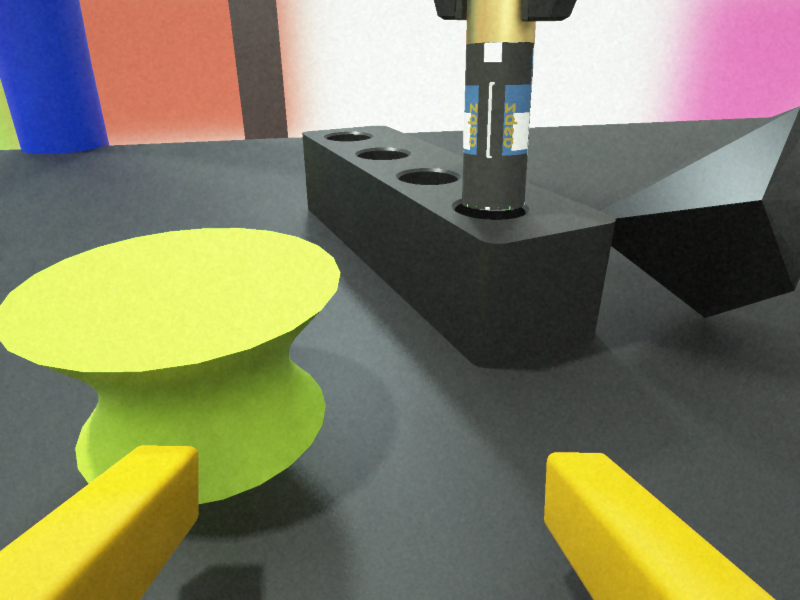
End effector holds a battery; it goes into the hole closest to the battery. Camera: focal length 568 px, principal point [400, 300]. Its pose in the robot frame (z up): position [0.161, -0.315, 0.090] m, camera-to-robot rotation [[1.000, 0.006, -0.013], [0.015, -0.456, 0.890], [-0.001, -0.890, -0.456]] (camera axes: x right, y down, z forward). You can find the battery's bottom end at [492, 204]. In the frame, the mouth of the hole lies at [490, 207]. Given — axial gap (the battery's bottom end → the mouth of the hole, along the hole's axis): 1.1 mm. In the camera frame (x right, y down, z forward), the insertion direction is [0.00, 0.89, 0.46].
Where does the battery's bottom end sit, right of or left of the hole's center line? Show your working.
Leading end at [492, 204], hole at [490, 207]
Gap along the axis ≈ 1.1 mm
Pushed straight in, it lands at [492, 208]
Its miss has a component of 2.6 px right
Scale that way ≈ 3.39 px/mm
Offset = 2.6 / 3.39 = 0.8 mm
Answer: right
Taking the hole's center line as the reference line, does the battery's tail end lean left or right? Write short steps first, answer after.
Leading end at [492, 204]
50 mm back along its center line: [501, 17]
If it were straight, that would be at [507, 16]
The difference has a component of 6.0 px left
At about 3.89 px/mm, that's 6.0 / 3.89 = 1.5 mm
Its tail end leans asin(1.5 / 50) = 2° that way, so its leading end points right
Answer: left
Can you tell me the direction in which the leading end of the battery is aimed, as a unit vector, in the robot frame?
[0.01, -0.11, -0.99]
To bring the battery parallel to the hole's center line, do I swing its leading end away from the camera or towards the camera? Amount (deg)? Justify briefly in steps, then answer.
If it were straight, the battery would be seen about 73° from end-on
It's seen about 79° from end-on
Its tail end leans 79 - 73 = 6° away from the camera, so its leading end points towards the camera
Answer: away, 6 degrees
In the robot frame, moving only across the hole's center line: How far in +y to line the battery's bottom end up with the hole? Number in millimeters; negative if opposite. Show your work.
Move right ≈ -0.8 mm, along [0.99, -0.15, 0.00]
Move away from the camera ≈ 0.9 mm, along [0.15, 0.99, 0.00]
y: -0.8 × -0.15 + 0.9 × 0.99 = 1.0 mm
Answer: 1.0
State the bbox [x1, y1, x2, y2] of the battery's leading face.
[462, 198, 524, 211]
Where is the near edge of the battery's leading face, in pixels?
[492, 211]
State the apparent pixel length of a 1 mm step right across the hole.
3.4
